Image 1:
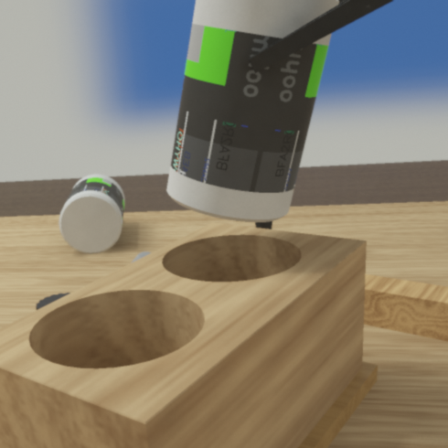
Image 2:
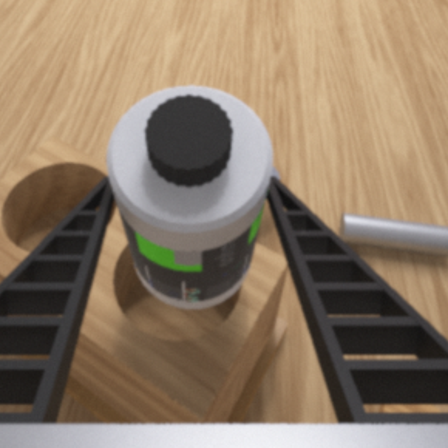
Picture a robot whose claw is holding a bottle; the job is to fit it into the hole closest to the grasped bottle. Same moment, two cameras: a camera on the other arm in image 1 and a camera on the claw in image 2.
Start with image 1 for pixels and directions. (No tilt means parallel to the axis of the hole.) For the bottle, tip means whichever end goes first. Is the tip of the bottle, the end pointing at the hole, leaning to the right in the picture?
No
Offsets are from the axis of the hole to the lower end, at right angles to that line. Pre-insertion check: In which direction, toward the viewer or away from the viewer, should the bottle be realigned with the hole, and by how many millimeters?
Toward the viewer, 7 mm
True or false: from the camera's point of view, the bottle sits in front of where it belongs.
False
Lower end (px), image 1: (226, 202)
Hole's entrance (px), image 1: (230, 255)
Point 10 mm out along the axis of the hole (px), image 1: (229, 235)
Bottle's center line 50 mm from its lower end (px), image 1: (248, 90)
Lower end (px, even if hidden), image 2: (192, 246)
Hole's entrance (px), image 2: (177, 275)
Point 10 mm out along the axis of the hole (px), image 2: (177, 263)
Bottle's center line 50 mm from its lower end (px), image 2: (191, 201)
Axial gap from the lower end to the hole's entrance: 23 mm
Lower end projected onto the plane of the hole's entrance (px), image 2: (192, 274)
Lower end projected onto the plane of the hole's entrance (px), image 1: (229, 250)
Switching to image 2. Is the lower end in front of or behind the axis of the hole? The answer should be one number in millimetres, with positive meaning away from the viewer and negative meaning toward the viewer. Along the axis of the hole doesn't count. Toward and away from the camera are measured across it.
0
